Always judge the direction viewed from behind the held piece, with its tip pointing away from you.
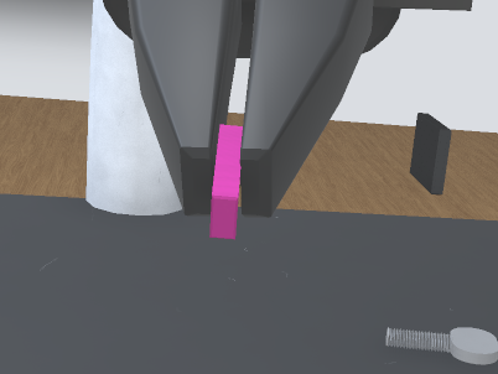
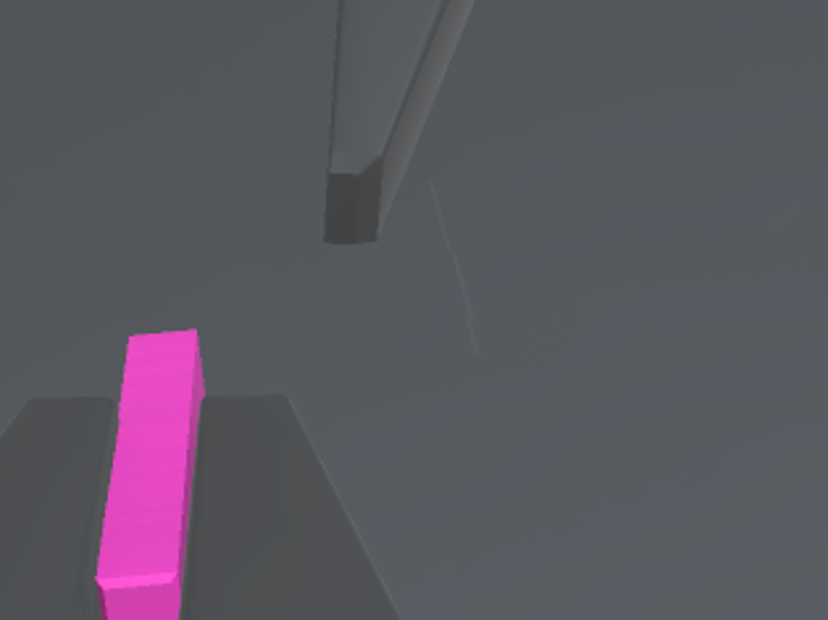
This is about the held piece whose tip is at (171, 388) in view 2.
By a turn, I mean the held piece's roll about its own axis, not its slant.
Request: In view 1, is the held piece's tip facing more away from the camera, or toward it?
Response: toward
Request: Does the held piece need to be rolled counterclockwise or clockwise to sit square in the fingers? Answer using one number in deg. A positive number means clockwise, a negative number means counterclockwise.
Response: 5
